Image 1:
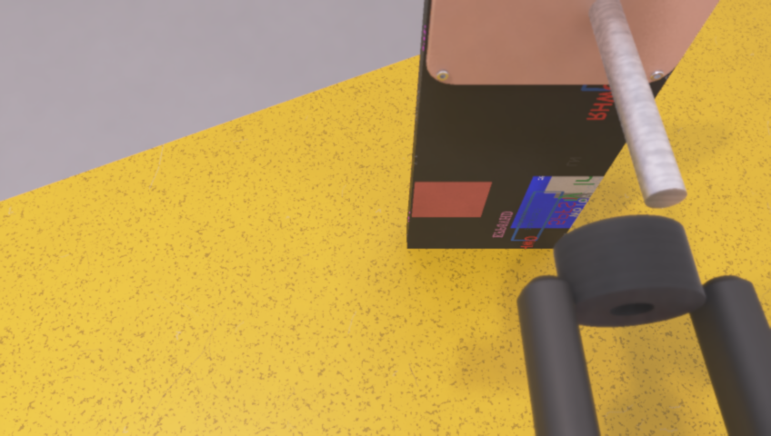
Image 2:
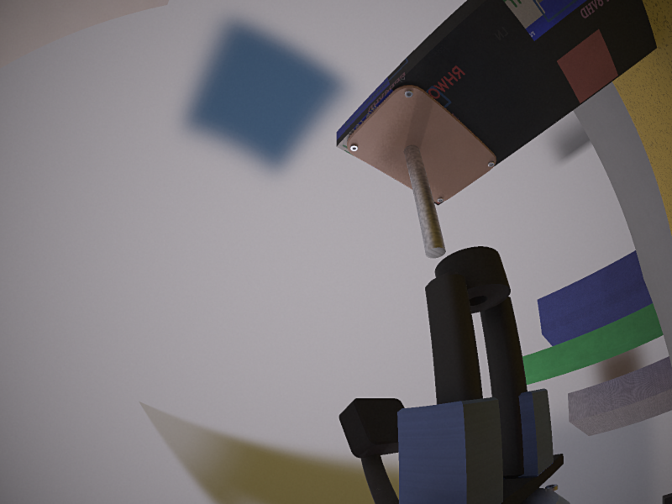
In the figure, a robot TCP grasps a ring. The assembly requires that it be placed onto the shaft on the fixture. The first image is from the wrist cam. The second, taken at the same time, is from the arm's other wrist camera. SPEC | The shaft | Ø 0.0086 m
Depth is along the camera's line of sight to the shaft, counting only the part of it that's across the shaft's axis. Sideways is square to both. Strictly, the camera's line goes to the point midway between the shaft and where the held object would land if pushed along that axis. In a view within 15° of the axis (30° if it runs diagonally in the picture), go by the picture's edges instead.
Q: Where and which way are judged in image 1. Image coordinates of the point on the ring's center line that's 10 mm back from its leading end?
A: (625, 283)

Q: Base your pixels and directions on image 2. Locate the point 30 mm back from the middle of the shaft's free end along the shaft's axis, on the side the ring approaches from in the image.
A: (447, 322)

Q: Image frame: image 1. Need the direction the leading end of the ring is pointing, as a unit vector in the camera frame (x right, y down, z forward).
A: [0.00, -0.88, 0.47]

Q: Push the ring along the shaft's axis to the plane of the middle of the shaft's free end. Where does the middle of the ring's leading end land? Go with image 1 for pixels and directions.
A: (609, 217)

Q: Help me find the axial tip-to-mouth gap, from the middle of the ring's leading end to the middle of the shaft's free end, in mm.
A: 7

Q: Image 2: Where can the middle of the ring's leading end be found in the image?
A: (467, 265)

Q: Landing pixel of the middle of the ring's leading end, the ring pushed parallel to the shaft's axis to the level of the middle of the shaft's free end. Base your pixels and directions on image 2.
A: (464, 251)

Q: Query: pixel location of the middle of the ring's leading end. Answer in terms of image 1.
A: (616, 242)

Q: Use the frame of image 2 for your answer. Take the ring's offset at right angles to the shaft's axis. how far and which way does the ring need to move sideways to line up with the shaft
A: 12 mm left

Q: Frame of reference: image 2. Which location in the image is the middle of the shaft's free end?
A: (435, 253)

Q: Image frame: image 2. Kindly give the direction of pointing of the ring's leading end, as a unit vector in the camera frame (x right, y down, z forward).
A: [-0.03, -0.83, 0.55]

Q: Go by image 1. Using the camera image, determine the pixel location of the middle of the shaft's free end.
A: (665, 198)

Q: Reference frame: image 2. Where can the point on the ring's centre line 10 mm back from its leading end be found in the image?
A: (473, 287)

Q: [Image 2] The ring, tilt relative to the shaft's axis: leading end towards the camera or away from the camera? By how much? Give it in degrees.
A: 1° away

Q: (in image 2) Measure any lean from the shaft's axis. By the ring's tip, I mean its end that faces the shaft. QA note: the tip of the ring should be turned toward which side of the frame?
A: Right
